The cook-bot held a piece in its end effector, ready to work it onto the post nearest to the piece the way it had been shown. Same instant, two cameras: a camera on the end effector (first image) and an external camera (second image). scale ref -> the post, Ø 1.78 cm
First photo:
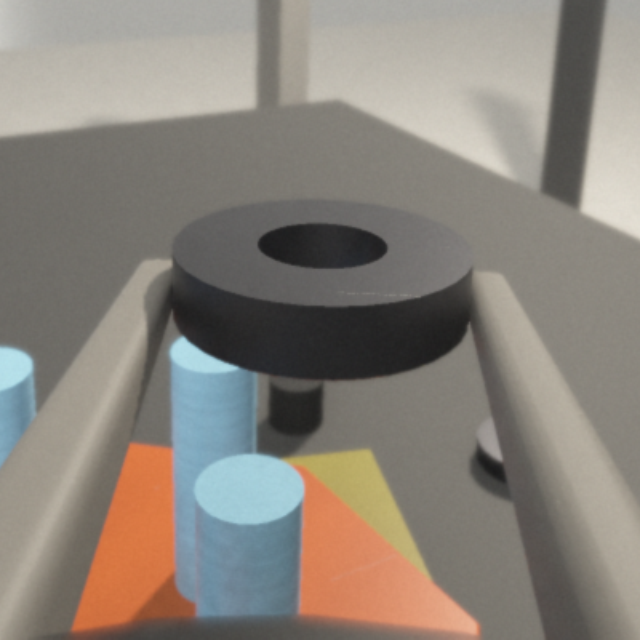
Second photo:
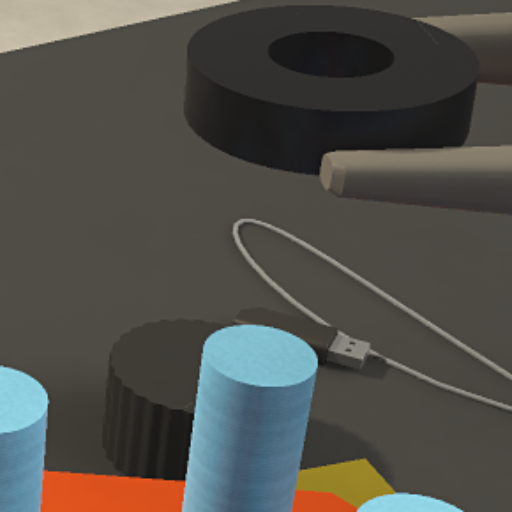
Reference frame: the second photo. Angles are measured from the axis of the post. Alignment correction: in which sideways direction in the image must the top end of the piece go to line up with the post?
Right

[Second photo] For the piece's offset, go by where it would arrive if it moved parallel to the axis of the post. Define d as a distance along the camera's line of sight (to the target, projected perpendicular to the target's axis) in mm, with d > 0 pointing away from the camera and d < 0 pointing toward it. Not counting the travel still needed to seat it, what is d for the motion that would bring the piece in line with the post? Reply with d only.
-12.4

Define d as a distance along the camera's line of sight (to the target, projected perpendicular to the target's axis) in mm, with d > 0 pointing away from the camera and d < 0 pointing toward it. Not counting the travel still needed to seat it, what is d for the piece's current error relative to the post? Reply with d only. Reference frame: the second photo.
12.4

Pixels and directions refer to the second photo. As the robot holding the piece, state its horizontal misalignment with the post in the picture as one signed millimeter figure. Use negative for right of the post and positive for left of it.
-3.7 mm

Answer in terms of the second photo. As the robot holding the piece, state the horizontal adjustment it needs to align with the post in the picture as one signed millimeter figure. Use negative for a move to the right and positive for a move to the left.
+3.7 mm

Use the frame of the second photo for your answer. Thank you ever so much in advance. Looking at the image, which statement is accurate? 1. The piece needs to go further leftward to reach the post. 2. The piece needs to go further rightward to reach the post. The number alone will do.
1
